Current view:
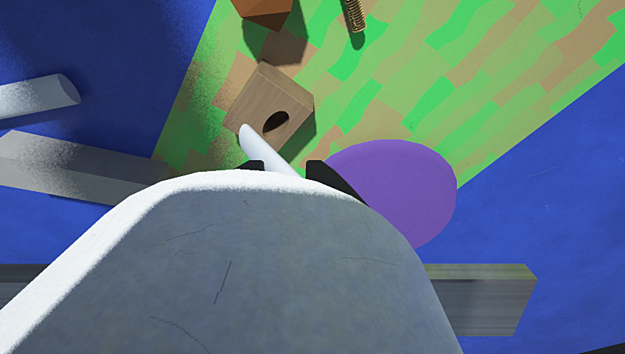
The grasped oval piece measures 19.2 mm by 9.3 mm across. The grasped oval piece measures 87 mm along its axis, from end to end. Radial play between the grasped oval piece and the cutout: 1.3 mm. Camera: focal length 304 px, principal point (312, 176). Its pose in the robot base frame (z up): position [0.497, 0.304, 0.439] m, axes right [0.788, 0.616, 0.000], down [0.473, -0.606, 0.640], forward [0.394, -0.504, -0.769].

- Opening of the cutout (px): (275, 125)
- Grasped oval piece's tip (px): (247, 139)
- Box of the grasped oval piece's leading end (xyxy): [238, 123, 255, 154]
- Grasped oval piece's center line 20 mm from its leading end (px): (258, 152)
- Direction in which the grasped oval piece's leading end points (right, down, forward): [-0.46, -0.42, 0.78]
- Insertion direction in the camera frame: [0.00, -0.64, 0.77]
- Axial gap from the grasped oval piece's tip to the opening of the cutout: 8.8 mm
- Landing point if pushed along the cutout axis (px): (249, 131)

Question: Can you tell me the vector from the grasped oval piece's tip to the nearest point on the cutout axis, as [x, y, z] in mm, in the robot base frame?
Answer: [9.9, 13.3, 0.0]

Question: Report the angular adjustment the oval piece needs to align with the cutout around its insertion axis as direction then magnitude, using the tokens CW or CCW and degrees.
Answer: CW 38

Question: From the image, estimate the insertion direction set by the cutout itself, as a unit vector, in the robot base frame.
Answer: [0.00, 0.00, -1.00]

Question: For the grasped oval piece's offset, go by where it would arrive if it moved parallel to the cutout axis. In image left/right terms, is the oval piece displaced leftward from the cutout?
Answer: Yes

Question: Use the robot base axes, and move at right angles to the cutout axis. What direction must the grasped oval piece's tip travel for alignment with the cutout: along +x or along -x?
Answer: +x

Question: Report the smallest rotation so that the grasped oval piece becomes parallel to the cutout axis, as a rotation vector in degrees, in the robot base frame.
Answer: [25, -15, 0]

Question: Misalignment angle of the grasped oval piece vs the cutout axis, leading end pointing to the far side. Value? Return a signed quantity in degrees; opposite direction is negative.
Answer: 19

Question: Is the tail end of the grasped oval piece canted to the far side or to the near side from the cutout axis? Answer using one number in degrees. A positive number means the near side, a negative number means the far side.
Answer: 19

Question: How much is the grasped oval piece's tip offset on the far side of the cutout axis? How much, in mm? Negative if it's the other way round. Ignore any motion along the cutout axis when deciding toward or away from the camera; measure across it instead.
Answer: 9.0

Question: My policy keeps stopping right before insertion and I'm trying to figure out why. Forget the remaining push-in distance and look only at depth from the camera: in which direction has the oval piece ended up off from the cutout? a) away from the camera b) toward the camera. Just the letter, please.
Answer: a
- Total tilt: 29°
